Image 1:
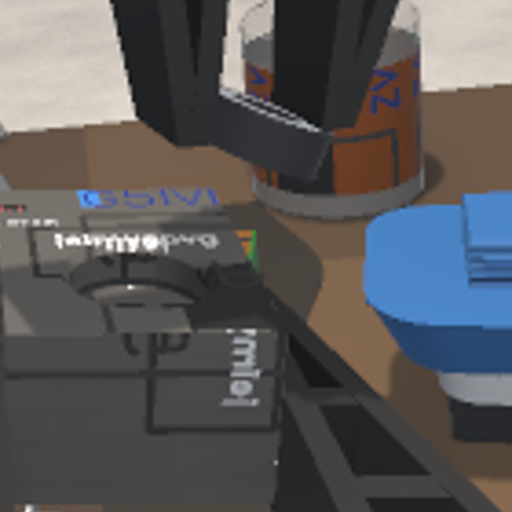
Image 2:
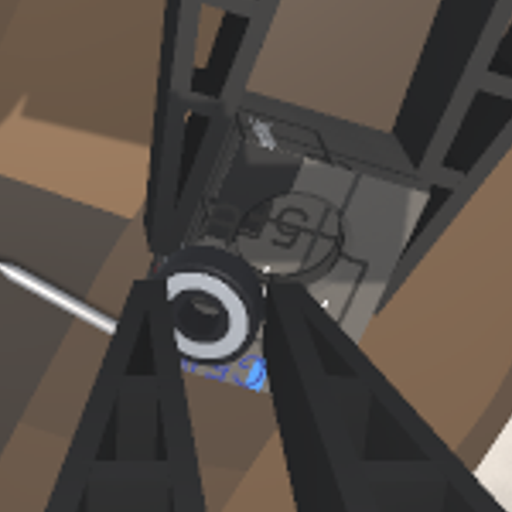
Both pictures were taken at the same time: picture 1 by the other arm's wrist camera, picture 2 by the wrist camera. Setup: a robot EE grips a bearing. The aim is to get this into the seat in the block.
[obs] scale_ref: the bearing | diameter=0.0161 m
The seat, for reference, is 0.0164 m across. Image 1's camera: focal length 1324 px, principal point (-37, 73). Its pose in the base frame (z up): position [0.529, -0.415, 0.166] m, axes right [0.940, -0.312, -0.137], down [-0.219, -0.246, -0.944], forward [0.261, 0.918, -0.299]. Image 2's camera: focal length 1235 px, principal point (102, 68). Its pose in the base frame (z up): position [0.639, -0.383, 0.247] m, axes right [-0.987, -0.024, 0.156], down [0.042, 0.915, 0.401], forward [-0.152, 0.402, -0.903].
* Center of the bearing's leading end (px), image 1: (248, 152)
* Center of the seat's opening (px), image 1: (139, 273)
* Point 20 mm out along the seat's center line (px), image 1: (145, 112)
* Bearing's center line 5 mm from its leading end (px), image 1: (265, 113)
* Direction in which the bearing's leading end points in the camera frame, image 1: [-0.35, 0.93, 0.15]
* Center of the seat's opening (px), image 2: (292, 246)
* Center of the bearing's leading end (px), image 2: (210, 295)
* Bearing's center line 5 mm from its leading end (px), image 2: (200, 314)
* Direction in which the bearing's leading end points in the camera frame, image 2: [0.35, -0.35, 0.87]
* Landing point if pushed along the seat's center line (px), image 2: (200, 247)
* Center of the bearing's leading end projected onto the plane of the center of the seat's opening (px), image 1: (242, 256)

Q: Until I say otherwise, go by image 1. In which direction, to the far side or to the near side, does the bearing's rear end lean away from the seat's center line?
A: Far side
